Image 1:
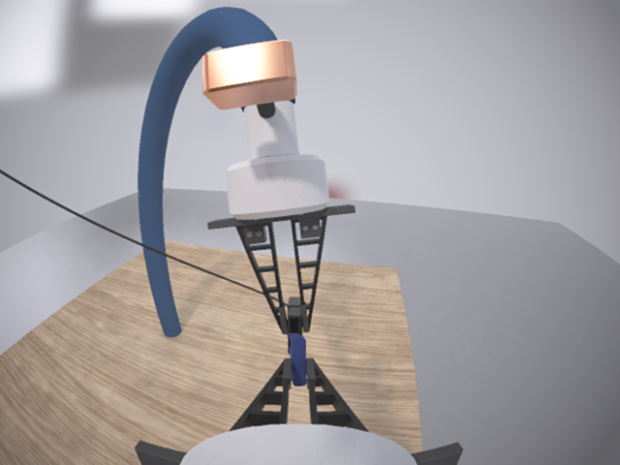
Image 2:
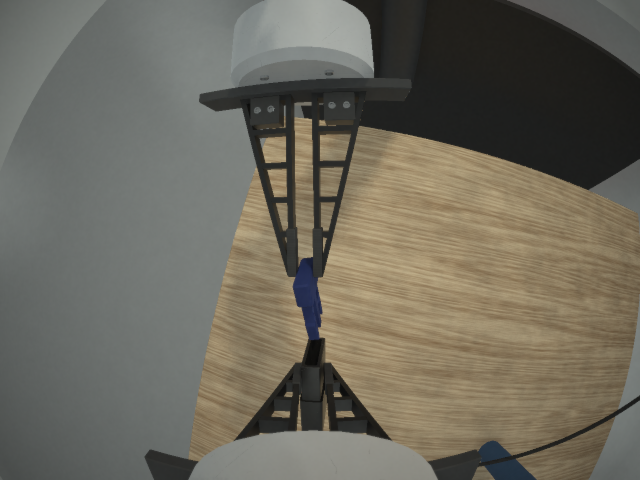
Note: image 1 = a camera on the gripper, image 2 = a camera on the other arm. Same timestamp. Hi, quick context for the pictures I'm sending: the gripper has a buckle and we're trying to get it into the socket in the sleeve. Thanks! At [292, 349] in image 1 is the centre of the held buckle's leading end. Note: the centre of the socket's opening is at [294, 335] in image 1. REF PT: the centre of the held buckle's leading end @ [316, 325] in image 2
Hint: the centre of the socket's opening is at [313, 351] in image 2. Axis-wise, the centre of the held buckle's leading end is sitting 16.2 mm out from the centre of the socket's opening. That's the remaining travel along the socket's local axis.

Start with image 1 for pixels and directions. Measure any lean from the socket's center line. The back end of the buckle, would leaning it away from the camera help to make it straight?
Yes

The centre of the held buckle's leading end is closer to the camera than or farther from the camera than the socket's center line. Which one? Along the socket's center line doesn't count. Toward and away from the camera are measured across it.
Farther

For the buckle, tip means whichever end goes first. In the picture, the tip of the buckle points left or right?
left

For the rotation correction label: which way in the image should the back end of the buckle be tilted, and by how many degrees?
Left, 7°
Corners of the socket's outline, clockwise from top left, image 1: [290, 317], [298, 318], [298, 352], [290, 352]
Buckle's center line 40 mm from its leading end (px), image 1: [299, 362]
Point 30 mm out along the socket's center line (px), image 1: [293, 349]
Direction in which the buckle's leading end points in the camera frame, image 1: [-0.15, 0.22, 0.96]
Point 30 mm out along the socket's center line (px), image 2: [313, 309]
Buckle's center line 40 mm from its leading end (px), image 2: [304, 271]
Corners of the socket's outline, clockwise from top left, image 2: [311, 338], [322, 338], [316, 365], [304, 365]
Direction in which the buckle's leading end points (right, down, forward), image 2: [0.17, 0.93, 0.31]
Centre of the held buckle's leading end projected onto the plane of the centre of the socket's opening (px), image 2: [316, 346]
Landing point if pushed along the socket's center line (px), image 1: [293, 342]
